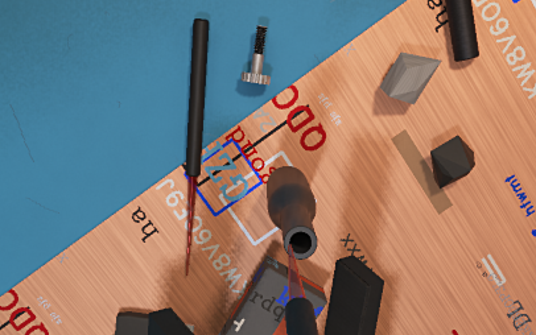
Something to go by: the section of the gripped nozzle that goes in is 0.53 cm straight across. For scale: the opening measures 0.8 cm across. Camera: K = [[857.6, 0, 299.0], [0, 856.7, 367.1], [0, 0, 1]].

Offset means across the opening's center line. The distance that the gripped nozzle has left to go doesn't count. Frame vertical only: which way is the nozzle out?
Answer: Toward the top

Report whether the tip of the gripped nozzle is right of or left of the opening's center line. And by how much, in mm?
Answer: 5 mm left

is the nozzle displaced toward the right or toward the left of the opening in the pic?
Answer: toward the left

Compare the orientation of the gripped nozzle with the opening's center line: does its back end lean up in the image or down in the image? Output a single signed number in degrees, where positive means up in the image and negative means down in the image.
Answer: -7.6

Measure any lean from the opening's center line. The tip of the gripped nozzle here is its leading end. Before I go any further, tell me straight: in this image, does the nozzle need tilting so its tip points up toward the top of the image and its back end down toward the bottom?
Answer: No
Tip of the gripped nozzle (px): [289, 245]
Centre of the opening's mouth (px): [300, 242]
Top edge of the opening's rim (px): [300, 231]
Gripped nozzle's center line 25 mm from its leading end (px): [293, 273]
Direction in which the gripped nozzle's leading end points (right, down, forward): [-0.06, -0.45, 0.89]

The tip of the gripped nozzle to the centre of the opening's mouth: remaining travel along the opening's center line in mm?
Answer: Unclear when looking along the axis: roughly 9 to 40 mm. A look from the side would help.
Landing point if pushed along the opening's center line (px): [286, 229]
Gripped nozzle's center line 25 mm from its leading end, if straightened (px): [292, 262]
